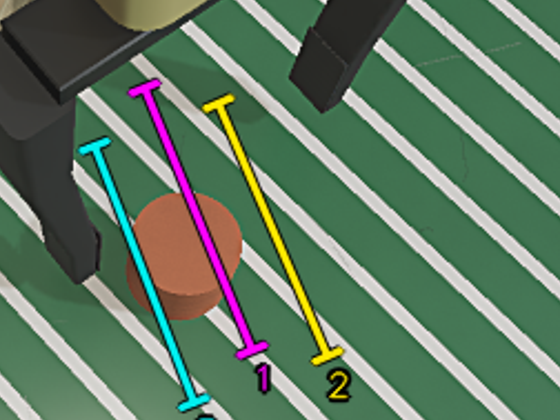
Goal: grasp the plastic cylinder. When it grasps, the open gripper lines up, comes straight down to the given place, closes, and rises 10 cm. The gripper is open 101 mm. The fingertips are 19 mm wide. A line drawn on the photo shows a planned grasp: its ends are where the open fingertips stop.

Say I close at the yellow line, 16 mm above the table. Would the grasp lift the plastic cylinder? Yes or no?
No
